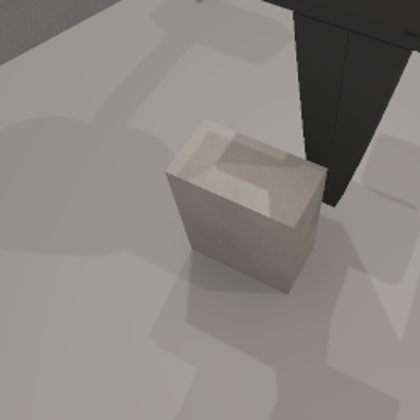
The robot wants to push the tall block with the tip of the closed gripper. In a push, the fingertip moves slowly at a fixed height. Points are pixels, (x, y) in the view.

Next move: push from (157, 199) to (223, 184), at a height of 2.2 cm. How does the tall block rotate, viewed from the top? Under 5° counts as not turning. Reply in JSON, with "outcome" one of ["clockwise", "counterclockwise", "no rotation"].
{"outcome": "clockwise"}
